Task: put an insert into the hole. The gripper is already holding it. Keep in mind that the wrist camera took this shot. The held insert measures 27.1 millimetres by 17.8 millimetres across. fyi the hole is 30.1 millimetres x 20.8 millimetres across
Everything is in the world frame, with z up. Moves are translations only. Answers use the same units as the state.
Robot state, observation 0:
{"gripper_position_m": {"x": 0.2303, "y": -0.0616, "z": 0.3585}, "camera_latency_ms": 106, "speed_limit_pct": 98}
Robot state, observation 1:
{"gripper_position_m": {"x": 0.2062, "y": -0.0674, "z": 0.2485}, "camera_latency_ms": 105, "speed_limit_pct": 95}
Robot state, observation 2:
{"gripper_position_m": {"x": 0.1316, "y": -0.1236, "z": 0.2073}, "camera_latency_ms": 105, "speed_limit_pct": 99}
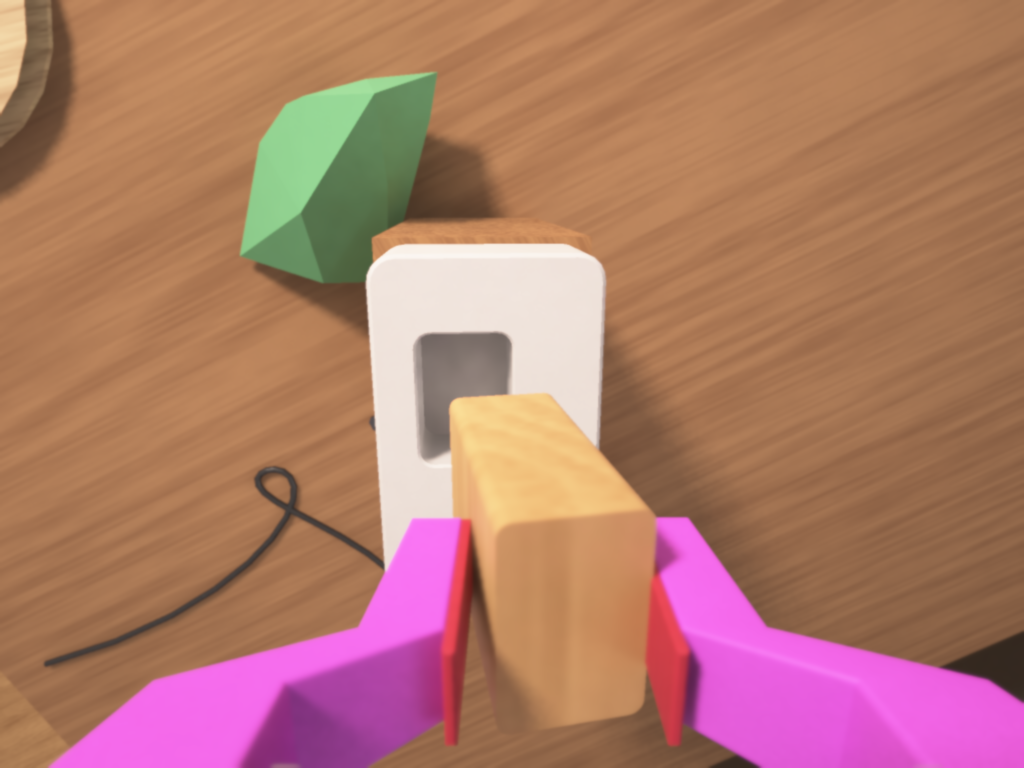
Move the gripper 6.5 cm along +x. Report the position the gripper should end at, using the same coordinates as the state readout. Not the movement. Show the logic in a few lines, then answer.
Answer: Now at {"x": 0.1316, "y": -0.1236, "z": 0.2073}
Move by {"x": 0.0650, "y": 0.0000, "z": 0.0000}
x: 0.1316 + 0.0650 = 0.1966
y: -0.1236 + 0.0000 = -0.1236
z: 0.2073 + 0.0000 = 0.2073
Answer: {"x": 0.1966, "y": -0.1236, "z": 0.2073}
